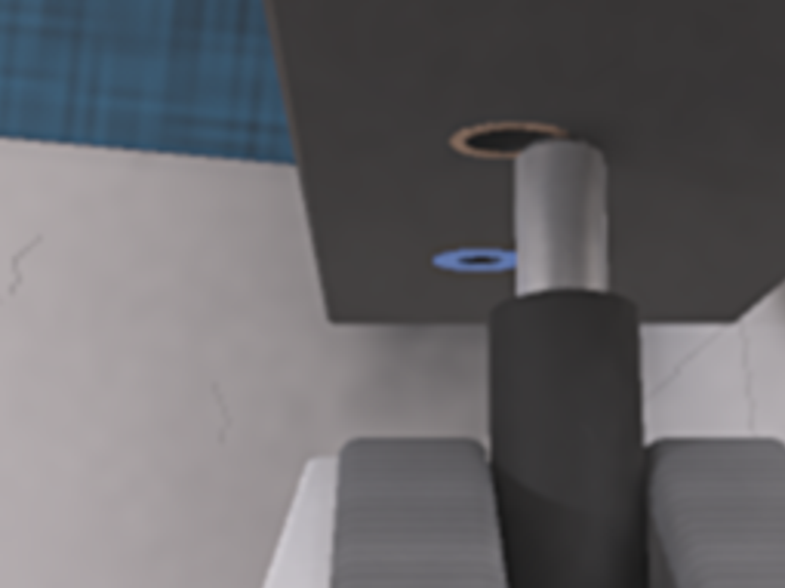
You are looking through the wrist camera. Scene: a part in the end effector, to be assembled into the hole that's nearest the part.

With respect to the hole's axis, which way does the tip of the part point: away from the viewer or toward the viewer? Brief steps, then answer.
If it were straight, the part would be seen about 75° from end-on
It's seen about 64° from end-on
Its tail end leans 75 - 64 = 11° toward the viewer, so its tip points away from the viewer
Answer: Away
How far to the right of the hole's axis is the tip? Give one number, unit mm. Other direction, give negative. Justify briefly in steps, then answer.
Tip at (559, 150), hole at (511, 140)
Gap along the axis ≈ 0.5 mm
Pushed straight in, it lands at (558, 141)
Its miss has a component of 47.8 px to the right
Scale that way ≈ 16.18 px/mm
Offset = 47.8 / 16.18 = 3.0 mm
Answer: 3.0
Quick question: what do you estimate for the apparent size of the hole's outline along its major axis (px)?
95 px
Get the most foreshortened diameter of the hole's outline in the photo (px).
26 px
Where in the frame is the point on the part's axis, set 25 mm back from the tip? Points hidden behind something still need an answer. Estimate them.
(568, 541)
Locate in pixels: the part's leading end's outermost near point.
(559, 135)
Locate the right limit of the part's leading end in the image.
(590, 148)
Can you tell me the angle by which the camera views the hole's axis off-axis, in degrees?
74°
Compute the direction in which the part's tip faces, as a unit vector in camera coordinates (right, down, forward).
[0.00, -0.97, 0.23]
